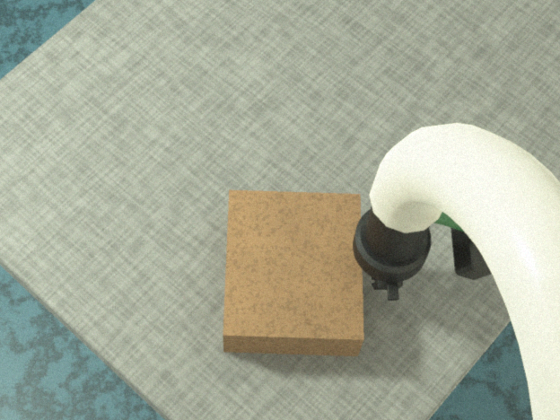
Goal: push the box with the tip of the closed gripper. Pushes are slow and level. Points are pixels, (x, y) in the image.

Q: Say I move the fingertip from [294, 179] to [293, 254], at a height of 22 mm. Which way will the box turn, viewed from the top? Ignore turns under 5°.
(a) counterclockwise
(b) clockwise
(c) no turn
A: c
